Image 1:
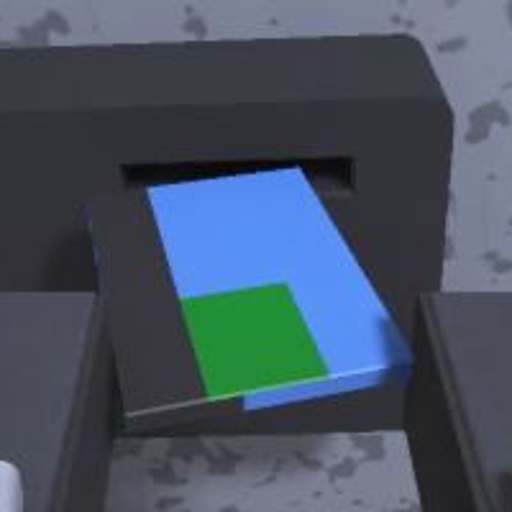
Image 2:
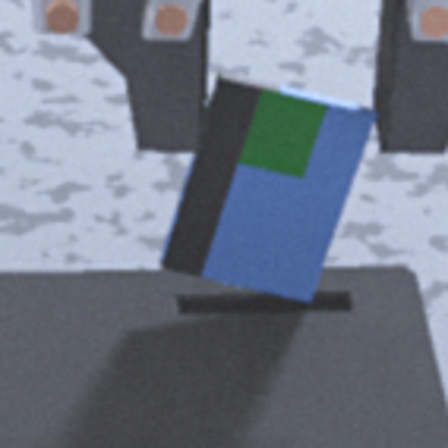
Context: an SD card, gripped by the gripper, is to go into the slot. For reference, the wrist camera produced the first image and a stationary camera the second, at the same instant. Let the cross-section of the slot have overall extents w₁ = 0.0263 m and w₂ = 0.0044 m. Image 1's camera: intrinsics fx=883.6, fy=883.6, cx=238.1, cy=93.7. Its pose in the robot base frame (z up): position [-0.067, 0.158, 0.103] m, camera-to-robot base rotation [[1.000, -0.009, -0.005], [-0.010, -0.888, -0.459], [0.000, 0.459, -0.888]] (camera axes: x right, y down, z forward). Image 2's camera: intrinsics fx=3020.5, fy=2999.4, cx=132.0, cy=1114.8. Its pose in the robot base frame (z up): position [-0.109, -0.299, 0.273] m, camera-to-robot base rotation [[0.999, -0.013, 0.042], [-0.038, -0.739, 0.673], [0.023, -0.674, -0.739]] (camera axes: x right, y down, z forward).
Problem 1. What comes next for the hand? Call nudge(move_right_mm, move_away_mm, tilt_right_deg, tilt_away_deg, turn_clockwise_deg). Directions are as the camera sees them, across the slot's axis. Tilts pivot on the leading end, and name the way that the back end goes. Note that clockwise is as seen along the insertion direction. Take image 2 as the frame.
nudge(4.6, -0.5, -14, -3, -2)
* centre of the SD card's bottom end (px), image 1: (195, 188)
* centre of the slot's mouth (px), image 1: (235, 180)
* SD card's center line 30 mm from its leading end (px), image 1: (268, 379)
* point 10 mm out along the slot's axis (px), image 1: (235, 232)
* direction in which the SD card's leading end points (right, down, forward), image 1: [-0.24, -0.42, 0.87]
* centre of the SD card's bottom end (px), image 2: (234, 282)
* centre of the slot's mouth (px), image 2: (263, 302)
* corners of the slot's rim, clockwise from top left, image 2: (176, 296), (347, 293), (350, 309), (178, 312)
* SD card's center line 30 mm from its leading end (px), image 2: (294, 105)
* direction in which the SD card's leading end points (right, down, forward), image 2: [-0.26, 0.67, 0.69]
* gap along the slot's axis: 3.0 mm
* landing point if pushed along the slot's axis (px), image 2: (233, 299)
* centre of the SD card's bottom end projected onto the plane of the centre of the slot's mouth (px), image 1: (196, 173)
